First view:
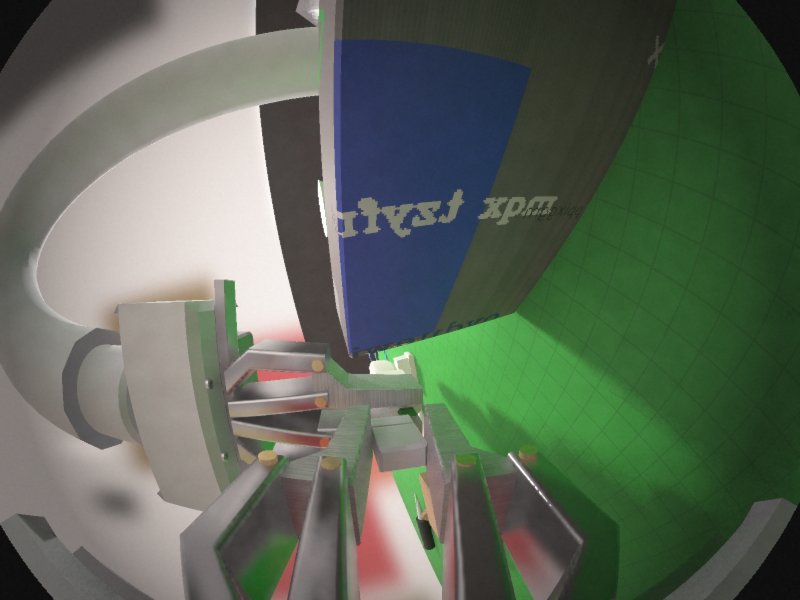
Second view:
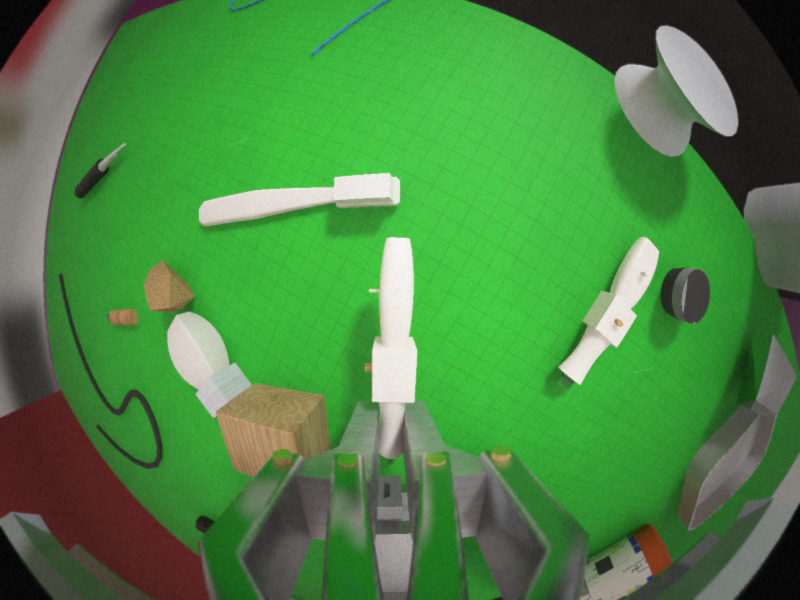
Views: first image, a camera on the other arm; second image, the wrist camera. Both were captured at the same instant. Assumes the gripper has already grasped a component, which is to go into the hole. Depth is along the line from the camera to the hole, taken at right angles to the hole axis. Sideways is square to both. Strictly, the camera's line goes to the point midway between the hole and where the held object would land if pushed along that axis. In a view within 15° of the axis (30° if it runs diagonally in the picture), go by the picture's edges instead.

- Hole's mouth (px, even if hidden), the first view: (389, 427)

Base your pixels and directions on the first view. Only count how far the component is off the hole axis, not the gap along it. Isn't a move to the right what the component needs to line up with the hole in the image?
No

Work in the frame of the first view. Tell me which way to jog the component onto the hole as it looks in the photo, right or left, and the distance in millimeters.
Left, 9.8 millimeters
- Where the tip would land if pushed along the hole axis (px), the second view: (390, 472)
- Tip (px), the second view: (390, 458)
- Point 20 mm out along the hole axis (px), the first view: (380, 408)
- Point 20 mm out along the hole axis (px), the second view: (385, 445)
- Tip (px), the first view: (409, 414)
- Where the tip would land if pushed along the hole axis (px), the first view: (413, 421)
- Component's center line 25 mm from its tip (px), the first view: (396, 393)
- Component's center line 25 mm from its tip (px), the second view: (392, 398)
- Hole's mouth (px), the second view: (386, 490)
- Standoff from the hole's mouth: 6.7 mm

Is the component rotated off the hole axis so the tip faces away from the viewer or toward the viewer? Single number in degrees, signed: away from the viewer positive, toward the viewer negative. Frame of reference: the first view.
2

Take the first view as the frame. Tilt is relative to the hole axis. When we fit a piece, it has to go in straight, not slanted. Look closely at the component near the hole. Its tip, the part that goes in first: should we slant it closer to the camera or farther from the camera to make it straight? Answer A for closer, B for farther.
A

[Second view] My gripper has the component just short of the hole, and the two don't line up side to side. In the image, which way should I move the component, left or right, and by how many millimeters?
Left, 1.6 mm

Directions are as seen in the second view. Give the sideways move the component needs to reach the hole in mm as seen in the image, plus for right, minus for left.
-1.6 mm

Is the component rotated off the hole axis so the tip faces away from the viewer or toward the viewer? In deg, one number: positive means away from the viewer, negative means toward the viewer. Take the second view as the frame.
0
